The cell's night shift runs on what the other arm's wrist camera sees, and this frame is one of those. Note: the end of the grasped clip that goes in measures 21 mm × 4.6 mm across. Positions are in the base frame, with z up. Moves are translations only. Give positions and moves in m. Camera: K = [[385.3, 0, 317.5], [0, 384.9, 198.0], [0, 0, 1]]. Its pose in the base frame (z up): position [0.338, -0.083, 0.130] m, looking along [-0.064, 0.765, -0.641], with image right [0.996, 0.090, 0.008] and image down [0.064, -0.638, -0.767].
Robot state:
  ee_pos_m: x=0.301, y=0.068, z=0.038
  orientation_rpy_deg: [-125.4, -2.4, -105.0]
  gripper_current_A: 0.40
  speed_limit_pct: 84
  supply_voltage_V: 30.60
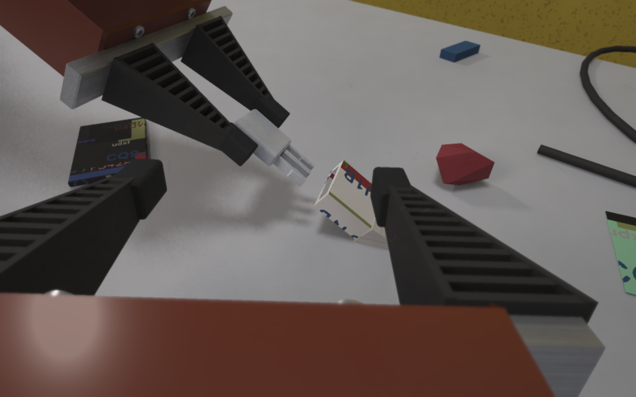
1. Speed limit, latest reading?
84%

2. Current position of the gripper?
x=0.301, y=0.068, z=0.038
